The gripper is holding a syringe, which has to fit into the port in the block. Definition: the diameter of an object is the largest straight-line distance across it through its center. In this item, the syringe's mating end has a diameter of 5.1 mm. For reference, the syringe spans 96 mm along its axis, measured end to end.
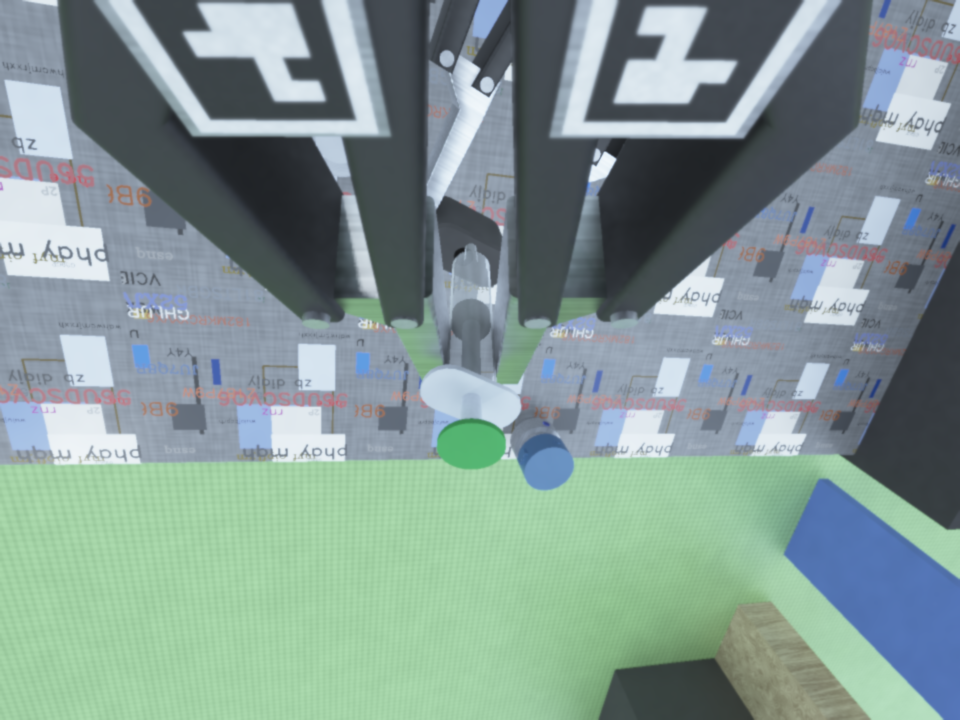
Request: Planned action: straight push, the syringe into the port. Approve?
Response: No. Swing the syringe's rear end 6° right, pivoting on its tip. Shift the syringe 3.4 mm left and 6.6 mm farther from the camera. Then push it straight in.
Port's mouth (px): (463, 256)
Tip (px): (470, 248)
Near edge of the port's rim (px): (461, 247)
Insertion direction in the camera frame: [-0.12, -0.62, 0.78]
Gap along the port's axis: 7.6 mm
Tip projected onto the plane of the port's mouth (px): (468, 239)
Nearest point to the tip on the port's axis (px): (465, 266)
